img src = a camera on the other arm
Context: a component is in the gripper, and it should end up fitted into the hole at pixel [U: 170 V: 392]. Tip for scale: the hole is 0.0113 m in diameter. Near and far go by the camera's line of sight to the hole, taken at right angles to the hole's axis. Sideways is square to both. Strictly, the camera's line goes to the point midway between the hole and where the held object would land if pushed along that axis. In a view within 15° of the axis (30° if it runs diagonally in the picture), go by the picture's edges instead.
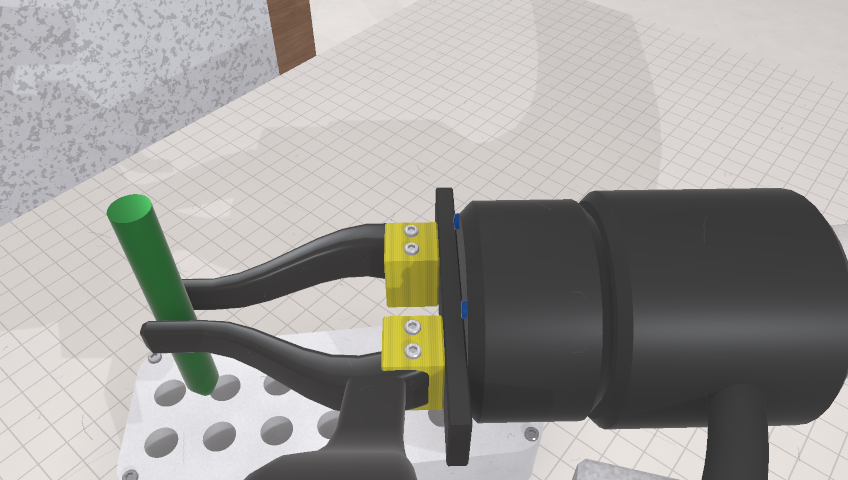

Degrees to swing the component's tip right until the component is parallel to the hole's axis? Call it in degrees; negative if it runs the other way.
0

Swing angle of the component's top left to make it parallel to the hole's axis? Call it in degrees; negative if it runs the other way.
0

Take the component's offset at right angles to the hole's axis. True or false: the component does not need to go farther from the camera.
False

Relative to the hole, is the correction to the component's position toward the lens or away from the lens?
Away from the lens

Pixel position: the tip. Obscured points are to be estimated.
(206, 389)

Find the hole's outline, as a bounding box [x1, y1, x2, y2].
[154, 379, 186, 406]

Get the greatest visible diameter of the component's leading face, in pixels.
16 px

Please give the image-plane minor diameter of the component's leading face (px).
12 px

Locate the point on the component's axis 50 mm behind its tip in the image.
(167, 297)

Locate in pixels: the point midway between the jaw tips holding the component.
(151, 315)

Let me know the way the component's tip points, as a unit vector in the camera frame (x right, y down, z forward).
[0.00, 0.70, 0.71]

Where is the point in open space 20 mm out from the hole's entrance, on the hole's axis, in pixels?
(154, 361)

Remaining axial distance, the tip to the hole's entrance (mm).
10.1 mm

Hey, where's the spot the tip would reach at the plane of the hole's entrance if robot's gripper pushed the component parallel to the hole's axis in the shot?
(213, 404)

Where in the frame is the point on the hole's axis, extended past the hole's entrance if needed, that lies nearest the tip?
(162, 377)
